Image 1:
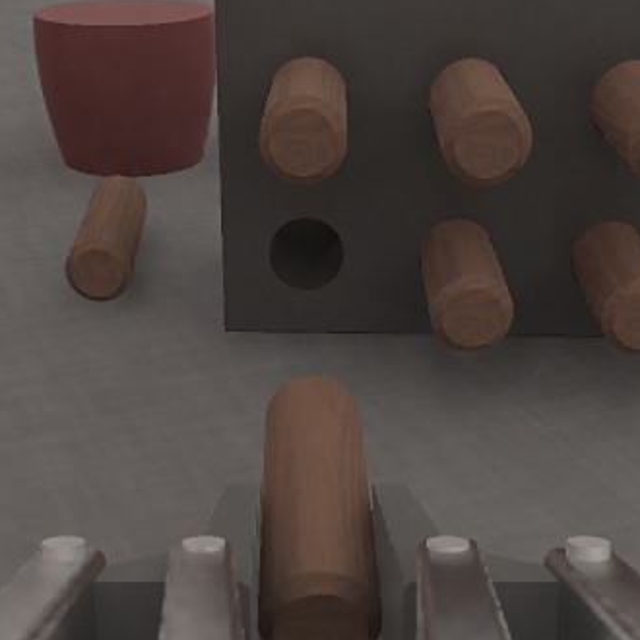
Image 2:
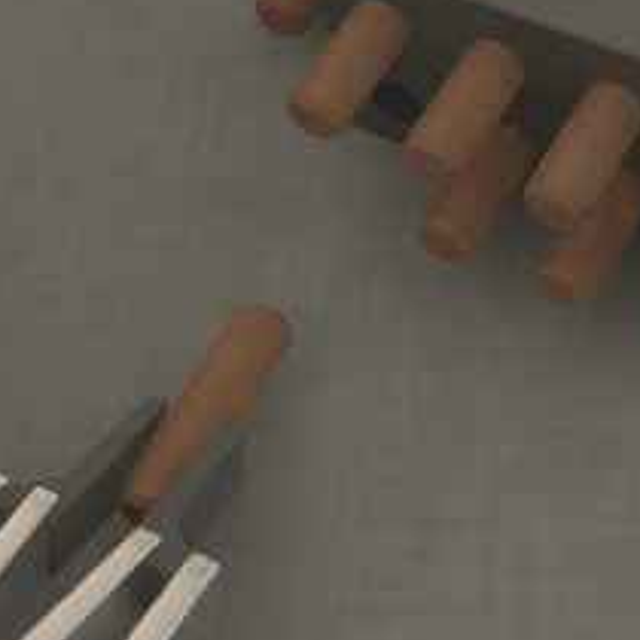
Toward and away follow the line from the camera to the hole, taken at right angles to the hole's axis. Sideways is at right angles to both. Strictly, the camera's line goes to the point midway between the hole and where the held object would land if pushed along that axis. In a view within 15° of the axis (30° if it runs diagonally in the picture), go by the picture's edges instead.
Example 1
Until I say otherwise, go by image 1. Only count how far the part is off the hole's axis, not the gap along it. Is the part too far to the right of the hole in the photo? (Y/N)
Y

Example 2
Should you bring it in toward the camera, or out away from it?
In toward the camera

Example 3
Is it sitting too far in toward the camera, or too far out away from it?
Too far out away from it

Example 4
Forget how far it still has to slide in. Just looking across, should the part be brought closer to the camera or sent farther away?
closer

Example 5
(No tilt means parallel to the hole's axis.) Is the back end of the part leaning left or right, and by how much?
Right, 2°
